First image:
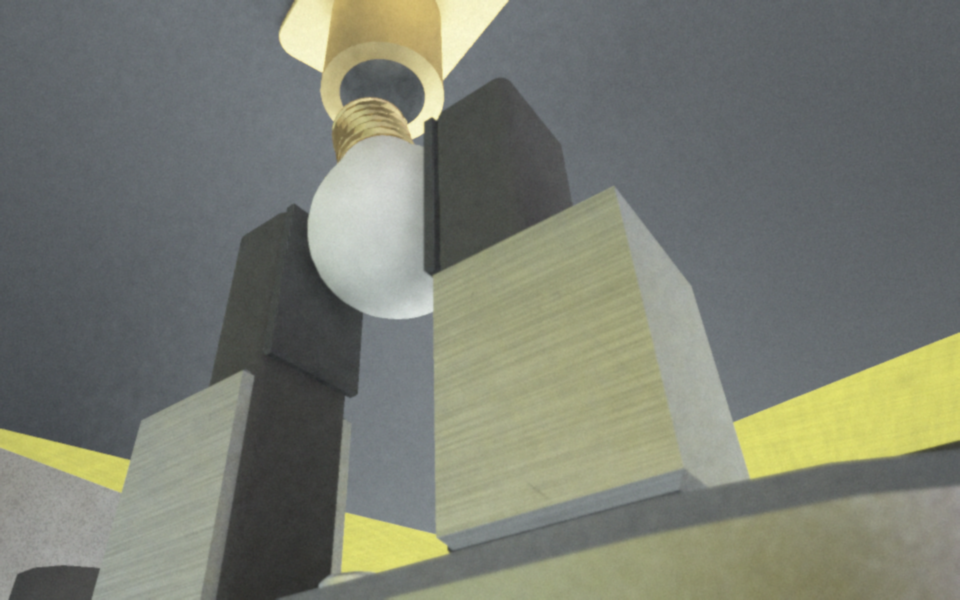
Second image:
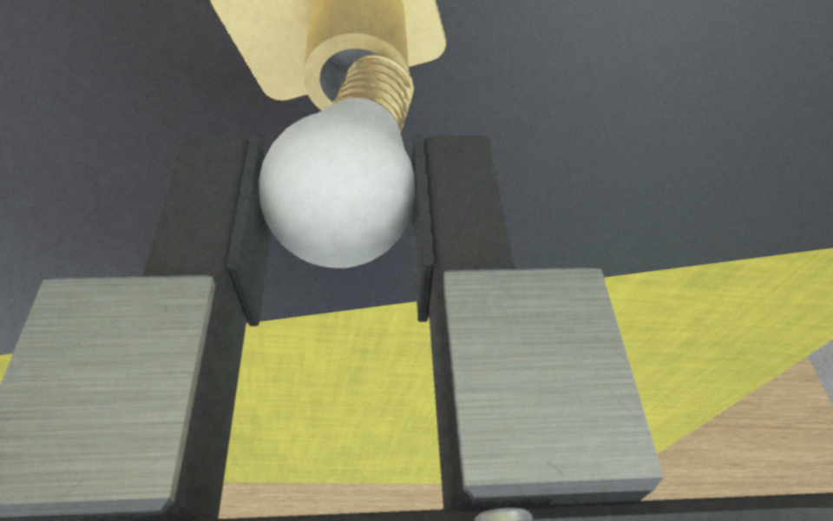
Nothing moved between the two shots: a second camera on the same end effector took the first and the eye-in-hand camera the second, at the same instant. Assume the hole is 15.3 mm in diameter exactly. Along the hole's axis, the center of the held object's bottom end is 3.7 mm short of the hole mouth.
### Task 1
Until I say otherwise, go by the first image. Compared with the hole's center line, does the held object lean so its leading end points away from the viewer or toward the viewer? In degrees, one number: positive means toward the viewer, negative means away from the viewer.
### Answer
-11
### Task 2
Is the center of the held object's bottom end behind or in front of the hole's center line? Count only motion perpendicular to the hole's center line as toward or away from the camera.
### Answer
behind
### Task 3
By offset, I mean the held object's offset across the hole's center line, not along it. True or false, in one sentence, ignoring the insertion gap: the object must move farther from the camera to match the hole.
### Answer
False, it must not move farther from the camera.
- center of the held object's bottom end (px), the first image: [369, 130]
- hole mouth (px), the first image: [382, 96]
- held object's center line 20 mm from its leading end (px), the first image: [386, 193]
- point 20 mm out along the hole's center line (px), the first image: [378, 172]
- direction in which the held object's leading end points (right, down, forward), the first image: [-0.25, -0.67, 0.70]
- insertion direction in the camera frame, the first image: [-0.05, -0.79, 0.61]
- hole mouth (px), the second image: [356, 81]
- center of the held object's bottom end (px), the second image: [381, 83]
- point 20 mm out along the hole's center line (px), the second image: [355, 147]
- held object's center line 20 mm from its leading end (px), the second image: [354, 150]
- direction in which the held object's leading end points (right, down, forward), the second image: [0.21, -0.77, 0.60]
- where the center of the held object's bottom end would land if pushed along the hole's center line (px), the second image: [380, 72]
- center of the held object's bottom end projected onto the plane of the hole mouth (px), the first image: [370, 117]
